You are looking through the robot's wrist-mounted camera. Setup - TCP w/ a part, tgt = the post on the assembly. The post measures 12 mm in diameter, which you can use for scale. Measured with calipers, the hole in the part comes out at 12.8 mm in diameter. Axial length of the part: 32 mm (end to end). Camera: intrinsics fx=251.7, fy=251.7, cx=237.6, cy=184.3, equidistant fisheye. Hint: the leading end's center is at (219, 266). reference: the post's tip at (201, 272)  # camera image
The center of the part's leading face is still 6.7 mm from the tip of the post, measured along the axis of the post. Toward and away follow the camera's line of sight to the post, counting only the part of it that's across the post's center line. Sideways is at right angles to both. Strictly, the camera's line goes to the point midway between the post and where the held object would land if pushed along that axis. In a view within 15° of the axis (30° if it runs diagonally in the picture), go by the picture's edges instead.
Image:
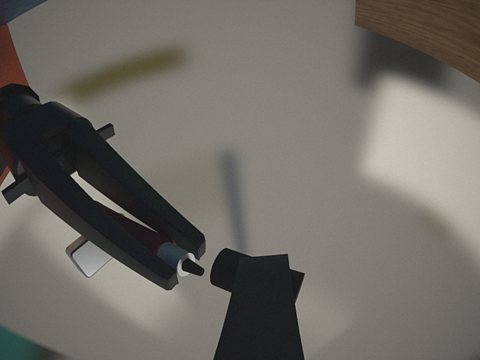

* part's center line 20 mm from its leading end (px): (267, 283)
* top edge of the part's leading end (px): (227, 248)
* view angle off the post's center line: 56.5 degrees
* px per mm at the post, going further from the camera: 1.4
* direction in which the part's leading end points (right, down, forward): [-0.90, -0.22, 0.38]
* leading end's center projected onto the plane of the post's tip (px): (206, 260)

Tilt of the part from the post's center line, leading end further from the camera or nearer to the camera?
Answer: nearer

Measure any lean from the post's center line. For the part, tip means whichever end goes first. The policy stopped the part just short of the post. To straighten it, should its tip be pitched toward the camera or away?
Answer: Its tip should be pitched away from the camera.
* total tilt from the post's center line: 10.1 degrees
